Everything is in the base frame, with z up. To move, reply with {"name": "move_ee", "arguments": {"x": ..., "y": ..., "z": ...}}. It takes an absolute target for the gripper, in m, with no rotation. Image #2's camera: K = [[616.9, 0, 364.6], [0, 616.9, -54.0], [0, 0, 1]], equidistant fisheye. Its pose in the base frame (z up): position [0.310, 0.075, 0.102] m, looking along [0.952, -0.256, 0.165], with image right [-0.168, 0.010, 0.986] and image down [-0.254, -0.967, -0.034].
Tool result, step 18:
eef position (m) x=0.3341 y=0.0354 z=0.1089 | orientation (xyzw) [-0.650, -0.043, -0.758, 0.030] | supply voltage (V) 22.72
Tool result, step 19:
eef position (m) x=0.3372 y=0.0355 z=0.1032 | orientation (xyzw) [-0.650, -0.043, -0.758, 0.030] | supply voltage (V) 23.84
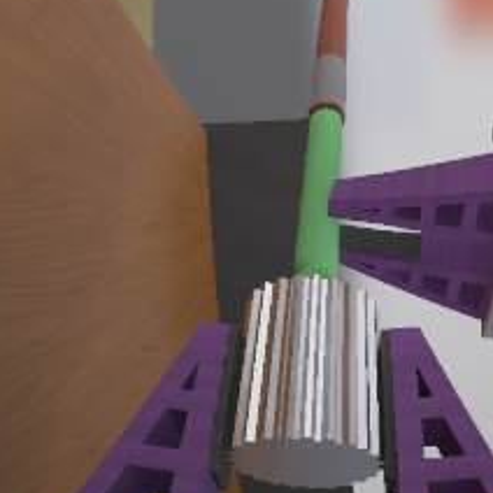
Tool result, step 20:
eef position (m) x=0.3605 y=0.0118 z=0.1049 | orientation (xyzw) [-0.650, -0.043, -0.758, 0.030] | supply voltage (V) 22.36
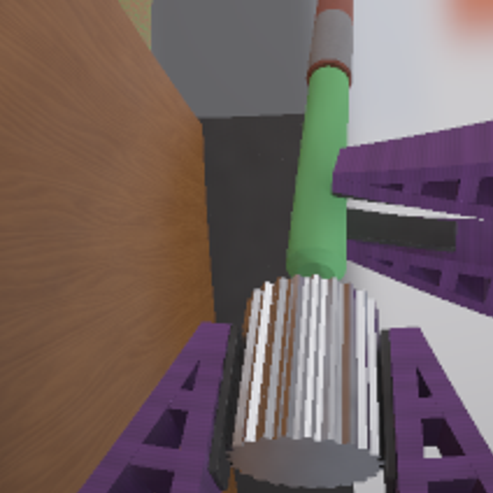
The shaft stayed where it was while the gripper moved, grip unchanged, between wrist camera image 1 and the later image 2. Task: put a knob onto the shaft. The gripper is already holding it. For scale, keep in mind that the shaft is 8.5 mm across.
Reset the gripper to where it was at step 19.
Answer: {"name": "move_ee", "arguments": {"x": 0.3372, "y": 0.0355, "z": 0.1032}}
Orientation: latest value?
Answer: [-0.650, -0.043, -0.758, 0.030]
